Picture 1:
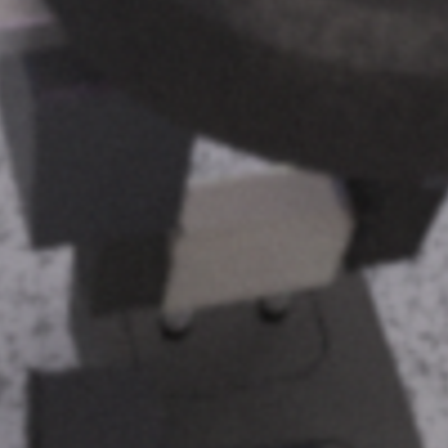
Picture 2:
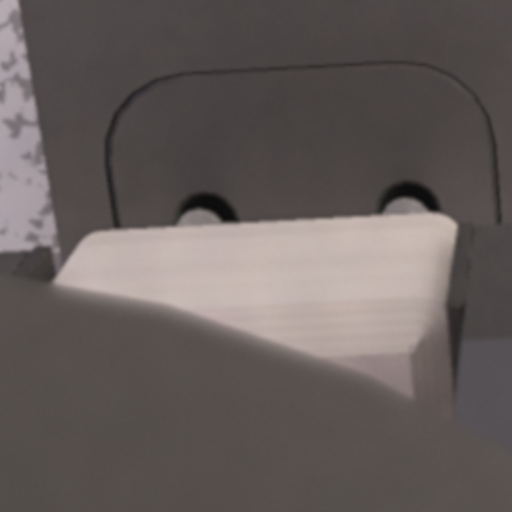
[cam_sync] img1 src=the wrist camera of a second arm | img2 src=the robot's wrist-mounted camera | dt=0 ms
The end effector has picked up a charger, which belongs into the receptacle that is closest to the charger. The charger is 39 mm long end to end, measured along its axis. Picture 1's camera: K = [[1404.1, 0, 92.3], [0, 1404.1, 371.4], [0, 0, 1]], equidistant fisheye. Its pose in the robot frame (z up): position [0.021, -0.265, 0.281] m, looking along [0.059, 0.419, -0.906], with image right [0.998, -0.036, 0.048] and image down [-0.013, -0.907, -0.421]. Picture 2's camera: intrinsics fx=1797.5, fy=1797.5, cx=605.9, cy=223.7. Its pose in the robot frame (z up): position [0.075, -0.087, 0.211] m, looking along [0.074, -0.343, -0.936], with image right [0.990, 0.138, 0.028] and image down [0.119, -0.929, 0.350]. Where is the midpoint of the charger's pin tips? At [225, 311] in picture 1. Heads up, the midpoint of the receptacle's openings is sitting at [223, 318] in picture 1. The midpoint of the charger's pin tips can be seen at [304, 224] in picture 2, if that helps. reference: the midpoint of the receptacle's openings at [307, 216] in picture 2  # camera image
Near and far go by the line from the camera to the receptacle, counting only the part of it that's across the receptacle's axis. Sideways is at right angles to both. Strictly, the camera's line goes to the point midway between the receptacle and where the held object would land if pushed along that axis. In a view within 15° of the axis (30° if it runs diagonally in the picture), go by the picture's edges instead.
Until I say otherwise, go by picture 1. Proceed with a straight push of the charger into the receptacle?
Yes. It's lined up and straight, so guide it straight in.
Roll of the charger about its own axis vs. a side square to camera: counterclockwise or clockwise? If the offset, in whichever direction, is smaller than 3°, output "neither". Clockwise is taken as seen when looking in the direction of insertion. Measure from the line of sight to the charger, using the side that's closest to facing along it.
counterclockwise
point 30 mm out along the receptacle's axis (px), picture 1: [246, 236]
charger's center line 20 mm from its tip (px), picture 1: [240, 257]
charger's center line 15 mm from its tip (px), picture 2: [281, 286]
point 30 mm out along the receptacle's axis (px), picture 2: [258, 349]
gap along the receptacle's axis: 3 mm
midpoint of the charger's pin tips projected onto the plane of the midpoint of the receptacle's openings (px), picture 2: [307, 215]
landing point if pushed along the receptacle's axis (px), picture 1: [223, 317]
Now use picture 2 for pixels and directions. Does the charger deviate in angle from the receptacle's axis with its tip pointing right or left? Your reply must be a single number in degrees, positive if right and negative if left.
0
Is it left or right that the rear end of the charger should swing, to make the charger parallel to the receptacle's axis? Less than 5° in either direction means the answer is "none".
none
